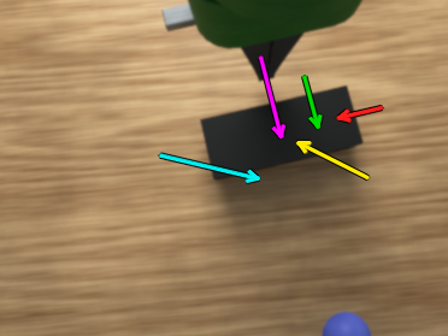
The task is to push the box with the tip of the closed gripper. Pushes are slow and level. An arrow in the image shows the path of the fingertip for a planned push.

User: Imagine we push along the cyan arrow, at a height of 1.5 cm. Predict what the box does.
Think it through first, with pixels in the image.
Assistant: The push goes from [161, 155] to [257, 178].
In the image, it goes mostly right.
The center of mass is at [279, 134].
The push's line passes below the center of mass.
Pushing right, below the center of mass, turns it counterclockwise.
Answer: It slides, and turns counterclockwise by about 20° (seen from above).
